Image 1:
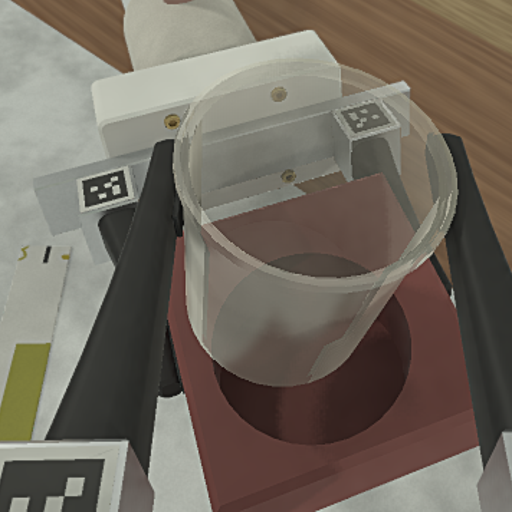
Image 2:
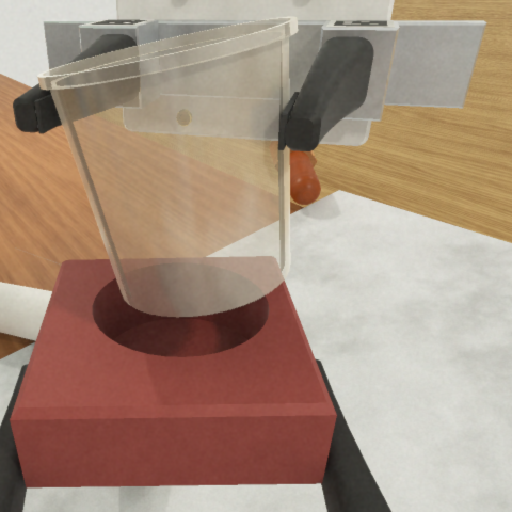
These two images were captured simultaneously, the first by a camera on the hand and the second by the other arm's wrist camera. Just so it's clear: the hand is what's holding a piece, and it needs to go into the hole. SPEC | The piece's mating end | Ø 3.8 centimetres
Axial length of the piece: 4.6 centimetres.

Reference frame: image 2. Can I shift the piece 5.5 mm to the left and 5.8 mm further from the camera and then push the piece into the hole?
No. Swing the piece's rear end 10.2° to the right and 3.0° nearer to the camera, pivoting on its leading end. Then make that move, and push it straight in.
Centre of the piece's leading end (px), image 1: (278, 295)
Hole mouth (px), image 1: (311, 339)
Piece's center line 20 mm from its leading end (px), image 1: (293, 243)
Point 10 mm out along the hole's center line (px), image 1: (311, 317)
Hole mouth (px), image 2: (180, 303)
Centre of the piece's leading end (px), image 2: (203, 272)
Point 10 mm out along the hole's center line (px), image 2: (179, 267)
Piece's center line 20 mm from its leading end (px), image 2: (188, 186)
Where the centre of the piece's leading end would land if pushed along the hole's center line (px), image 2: (202, 316)
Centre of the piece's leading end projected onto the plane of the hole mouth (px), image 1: (280, 322)
